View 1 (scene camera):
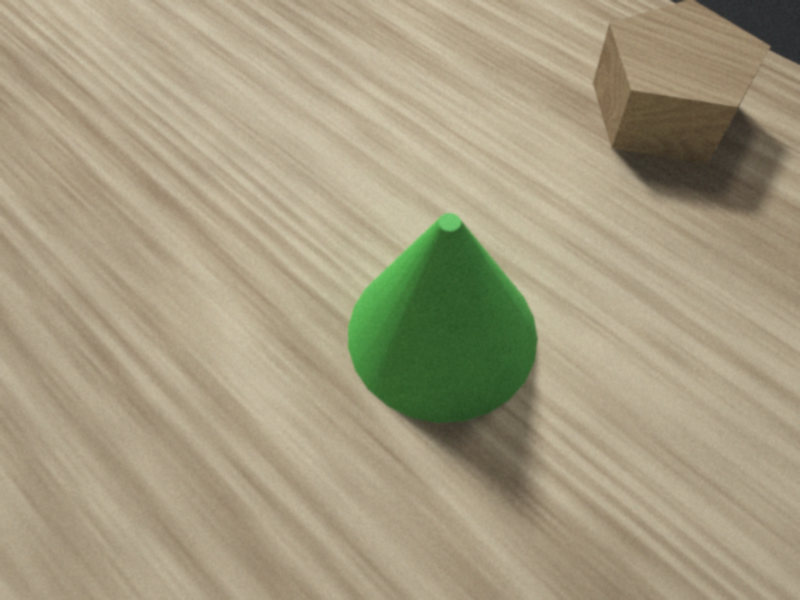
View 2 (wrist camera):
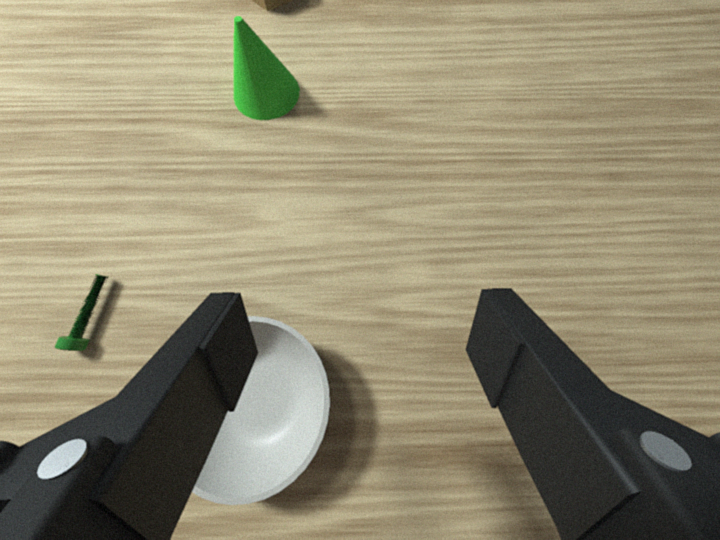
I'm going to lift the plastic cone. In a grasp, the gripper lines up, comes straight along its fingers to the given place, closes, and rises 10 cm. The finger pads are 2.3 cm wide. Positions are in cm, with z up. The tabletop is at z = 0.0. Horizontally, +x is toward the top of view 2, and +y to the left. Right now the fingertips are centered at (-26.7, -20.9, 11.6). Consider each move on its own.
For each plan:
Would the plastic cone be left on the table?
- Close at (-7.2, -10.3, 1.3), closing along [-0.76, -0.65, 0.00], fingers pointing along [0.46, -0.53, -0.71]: Yes.
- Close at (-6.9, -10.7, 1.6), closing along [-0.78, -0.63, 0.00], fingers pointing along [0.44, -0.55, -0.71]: Yes.
